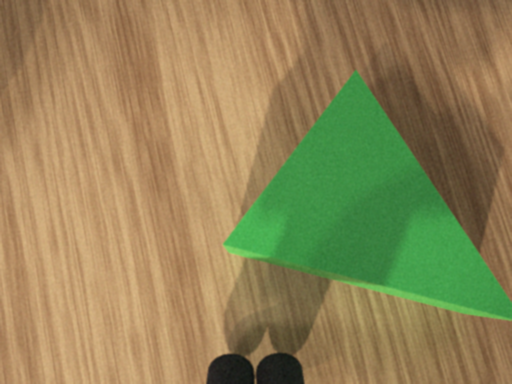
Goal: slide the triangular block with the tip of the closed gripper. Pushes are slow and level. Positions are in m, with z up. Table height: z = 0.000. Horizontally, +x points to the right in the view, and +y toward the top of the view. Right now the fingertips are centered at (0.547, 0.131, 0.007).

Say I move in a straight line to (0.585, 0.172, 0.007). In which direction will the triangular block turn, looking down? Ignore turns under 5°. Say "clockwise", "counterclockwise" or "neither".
counterclockwise
